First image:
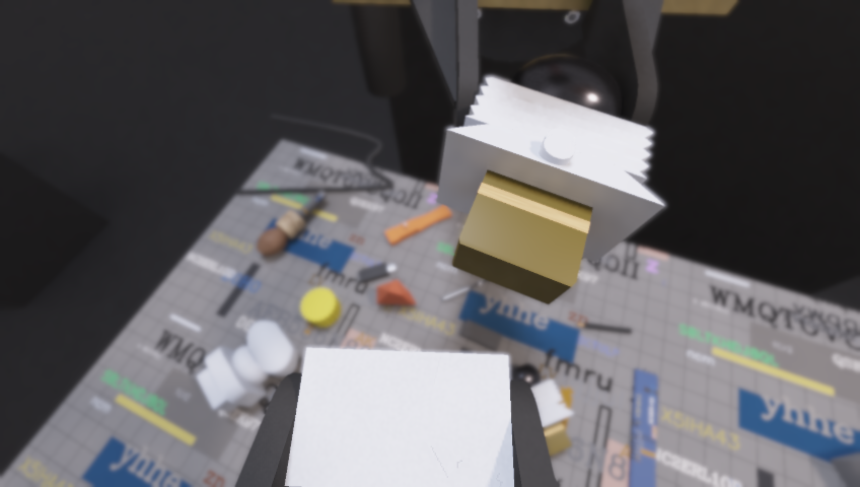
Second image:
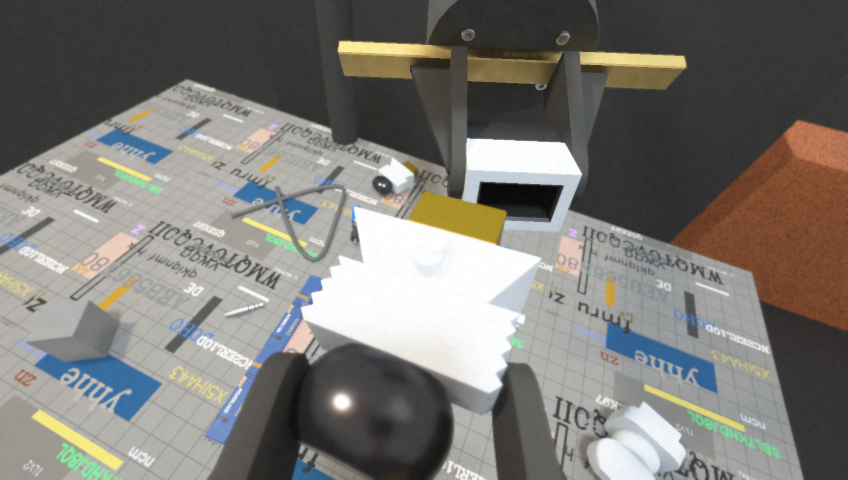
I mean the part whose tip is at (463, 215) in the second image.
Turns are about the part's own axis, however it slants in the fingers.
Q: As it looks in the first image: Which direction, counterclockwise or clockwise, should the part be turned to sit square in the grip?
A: counterclockwise
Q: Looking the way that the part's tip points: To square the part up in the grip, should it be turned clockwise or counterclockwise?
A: clockwise
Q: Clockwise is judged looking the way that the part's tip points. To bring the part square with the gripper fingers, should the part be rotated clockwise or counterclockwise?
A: clockwise
